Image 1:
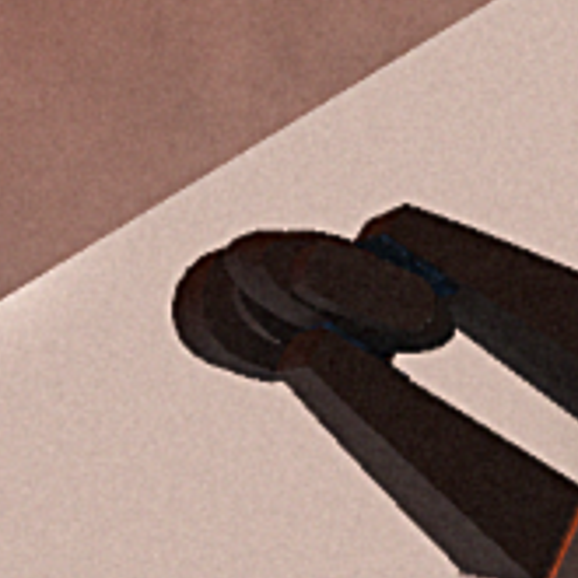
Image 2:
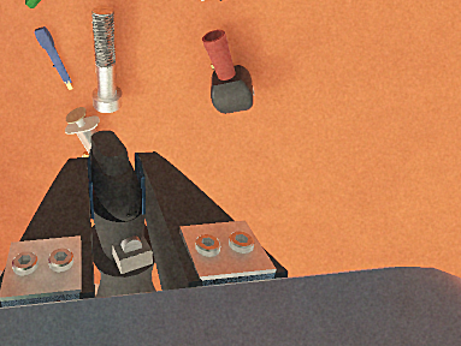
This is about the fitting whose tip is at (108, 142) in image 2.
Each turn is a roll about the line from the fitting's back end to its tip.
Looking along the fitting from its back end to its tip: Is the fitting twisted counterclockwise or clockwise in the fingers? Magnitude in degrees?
12 degrees clockwise

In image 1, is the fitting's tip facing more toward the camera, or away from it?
toward
